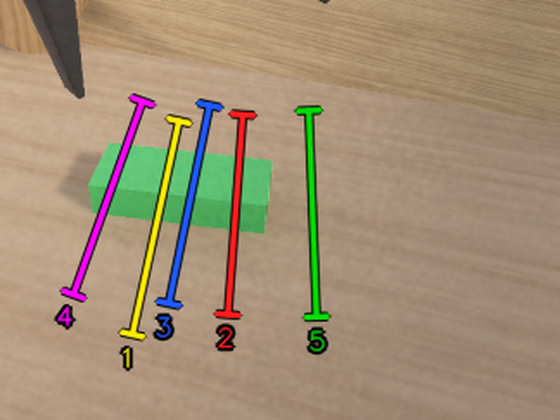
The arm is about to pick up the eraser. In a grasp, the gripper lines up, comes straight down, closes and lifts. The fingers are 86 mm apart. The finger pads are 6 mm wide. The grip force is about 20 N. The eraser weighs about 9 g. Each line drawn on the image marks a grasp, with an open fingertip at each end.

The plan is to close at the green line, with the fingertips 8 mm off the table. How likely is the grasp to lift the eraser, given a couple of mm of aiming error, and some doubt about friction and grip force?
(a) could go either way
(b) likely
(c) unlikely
c
